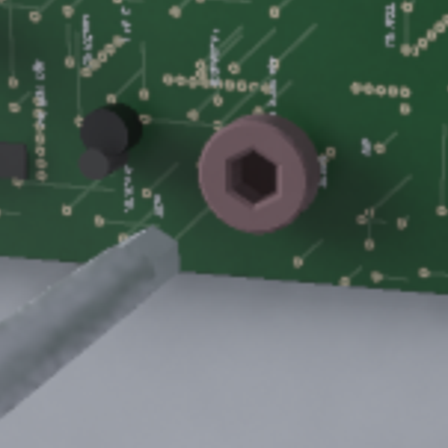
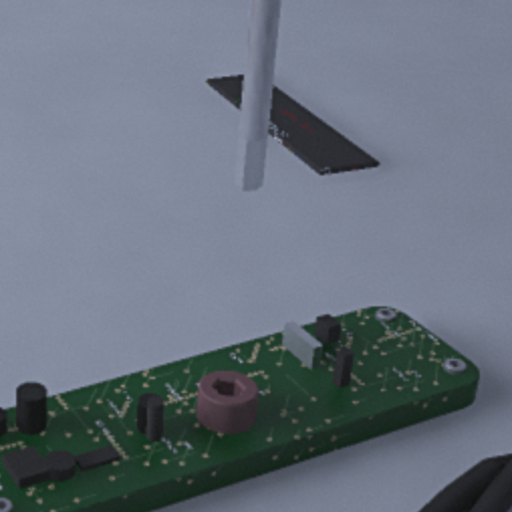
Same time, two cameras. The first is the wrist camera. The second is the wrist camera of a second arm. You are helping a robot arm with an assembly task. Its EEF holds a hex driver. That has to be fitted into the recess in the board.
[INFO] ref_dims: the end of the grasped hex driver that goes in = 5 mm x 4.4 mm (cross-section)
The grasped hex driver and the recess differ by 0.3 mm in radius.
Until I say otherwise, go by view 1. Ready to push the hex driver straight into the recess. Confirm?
Yes. It's lined up and straight, so push it straight in.
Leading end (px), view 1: (154, 254)
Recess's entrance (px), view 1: (253, 178)
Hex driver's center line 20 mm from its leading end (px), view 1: (92, 300)
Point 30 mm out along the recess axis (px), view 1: (188, 226)
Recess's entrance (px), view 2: (228, 386)
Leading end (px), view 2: (248, 186)
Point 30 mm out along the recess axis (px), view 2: (241, 254)
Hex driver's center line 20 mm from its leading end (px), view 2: (258, 81)
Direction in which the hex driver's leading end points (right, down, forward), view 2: [0.01, 0.89, 0.46]
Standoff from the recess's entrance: 44 mm
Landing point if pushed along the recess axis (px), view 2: (229, 386)
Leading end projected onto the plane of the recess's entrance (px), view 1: (255, 178)
